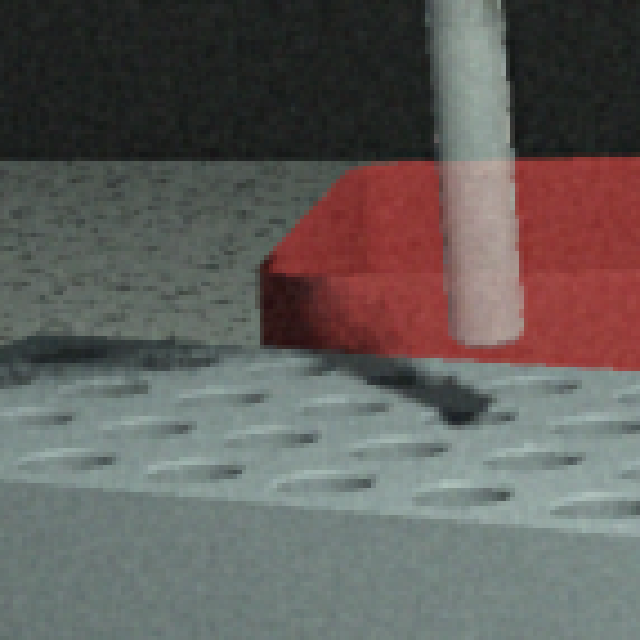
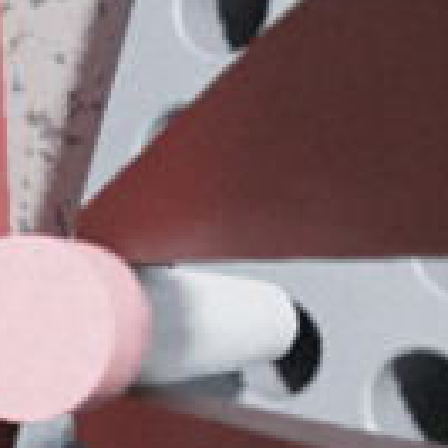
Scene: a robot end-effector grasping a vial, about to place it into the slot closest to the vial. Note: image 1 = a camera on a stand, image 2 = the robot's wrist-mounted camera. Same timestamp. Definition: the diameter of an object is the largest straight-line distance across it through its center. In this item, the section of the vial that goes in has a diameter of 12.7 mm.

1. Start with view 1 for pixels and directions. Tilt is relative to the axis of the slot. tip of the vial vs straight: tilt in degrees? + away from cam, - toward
+14°

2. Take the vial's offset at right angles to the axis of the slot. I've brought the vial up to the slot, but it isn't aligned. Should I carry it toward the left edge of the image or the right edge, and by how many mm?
The left edge, 3.9 mm

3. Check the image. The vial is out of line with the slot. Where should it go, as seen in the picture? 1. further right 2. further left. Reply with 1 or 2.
2

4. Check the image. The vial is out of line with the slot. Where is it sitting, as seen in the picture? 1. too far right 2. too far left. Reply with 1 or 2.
1

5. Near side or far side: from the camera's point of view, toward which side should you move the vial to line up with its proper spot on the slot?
Far side

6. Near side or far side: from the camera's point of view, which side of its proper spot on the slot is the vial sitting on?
Near side

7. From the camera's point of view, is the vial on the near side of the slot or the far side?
The near side.
